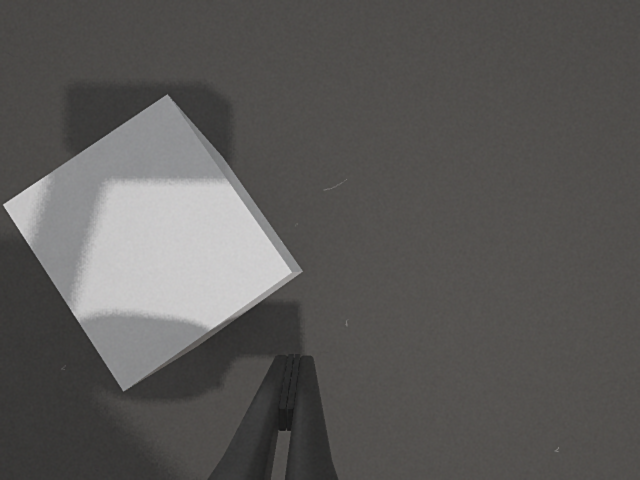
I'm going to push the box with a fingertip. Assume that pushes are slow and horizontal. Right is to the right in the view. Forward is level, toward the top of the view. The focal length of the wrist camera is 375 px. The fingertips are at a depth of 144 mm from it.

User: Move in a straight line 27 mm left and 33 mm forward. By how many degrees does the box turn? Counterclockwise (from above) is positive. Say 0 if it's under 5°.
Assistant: 0

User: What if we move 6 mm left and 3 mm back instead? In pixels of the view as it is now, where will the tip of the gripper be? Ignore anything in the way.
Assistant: (279, 370)

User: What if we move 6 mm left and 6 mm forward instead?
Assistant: (279, 347)

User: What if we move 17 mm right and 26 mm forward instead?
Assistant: (338, 295)

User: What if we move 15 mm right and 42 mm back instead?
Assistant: (333, 477)
